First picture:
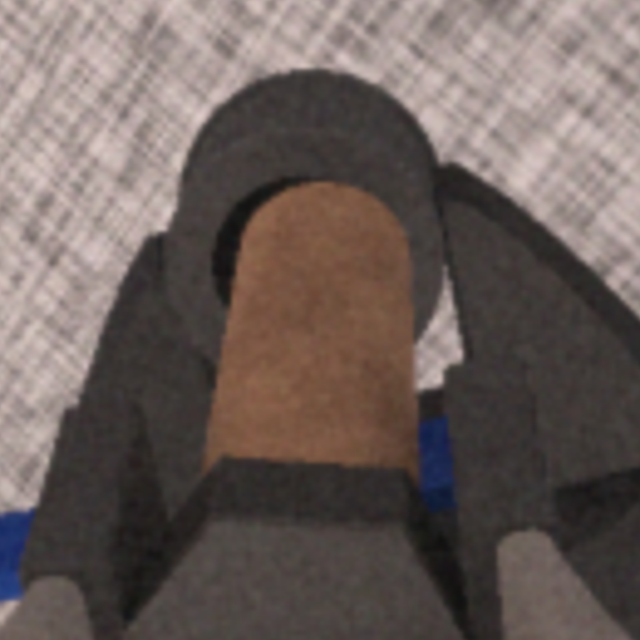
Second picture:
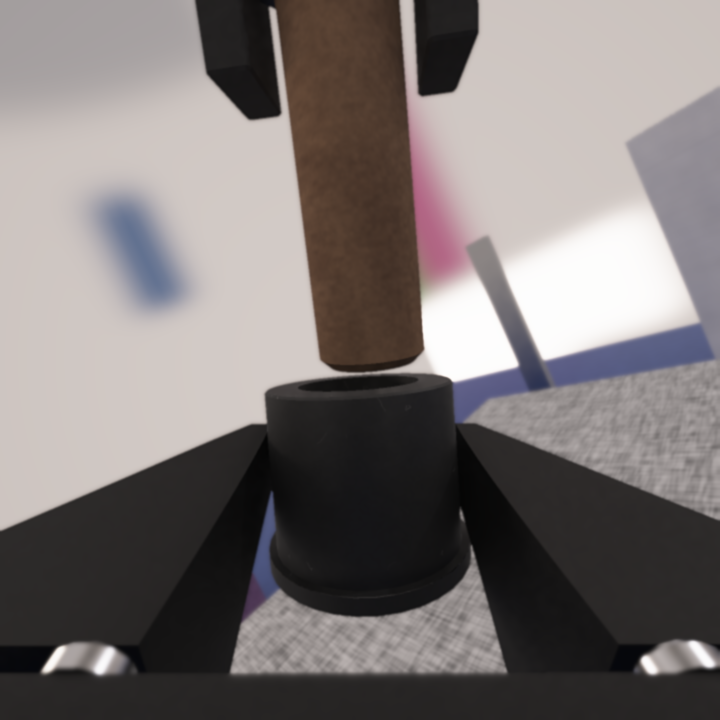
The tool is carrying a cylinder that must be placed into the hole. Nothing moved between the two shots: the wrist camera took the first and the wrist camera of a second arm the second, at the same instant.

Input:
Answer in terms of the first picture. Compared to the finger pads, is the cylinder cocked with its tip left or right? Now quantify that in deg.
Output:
1° right
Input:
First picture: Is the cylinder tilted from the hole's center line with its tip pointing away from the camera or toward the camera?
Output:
toward
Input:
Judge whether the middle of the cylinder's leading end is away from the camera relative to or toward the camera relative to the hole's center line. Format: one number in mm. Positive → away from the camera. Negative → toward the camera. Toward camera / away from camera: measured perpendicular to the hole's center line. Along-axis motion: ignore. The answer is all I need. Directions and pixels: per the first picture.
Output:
-2.9
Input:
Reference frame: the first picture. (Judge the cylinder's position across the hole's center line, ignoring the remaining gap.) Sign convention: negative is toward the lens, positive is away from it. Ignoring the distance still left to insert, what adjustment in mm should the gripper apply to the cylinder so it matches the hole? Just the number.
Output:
2.9
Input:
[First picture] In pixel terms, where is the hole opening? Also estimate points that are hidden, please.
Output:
(304, 265)
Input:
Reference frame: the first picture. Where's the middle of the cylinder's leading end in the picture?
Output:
(324, 254)
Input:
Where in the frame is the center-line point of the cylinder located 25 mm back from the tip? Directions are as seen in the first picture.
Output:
(319, 351)
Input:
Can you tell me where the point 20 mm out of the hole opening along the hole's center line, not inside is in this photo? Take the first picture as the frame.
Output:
(297, 317)
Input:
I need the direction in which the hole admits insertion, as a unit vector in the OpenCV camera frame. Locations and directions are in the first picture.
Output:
[0.11, -0.17, 0.98]
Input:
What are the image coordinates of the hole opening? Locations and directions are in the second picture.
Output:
(358, 382)
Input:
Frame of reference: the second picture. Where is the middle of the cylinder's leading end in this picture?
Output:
(372, 362)
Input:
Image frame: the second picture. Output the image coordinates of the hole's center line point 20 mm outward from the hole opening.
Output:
(350, 280)
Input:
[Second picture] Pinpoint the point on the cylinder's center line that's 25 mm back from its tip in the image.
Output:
(359, 233)
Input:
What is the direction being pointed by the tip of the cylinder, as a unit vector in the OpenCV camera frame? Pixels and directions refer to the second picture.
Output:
[0.11, 0.98, 0.19]
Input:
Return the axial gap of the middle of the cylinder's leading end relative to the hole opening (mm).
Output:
3.6
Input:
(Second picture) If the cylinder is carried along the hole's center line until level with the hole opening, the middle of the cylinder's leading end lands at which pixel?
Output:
(373, 380)
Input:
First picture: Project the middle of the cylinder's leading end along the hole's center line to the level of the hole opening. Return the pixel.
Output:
(325, 245)
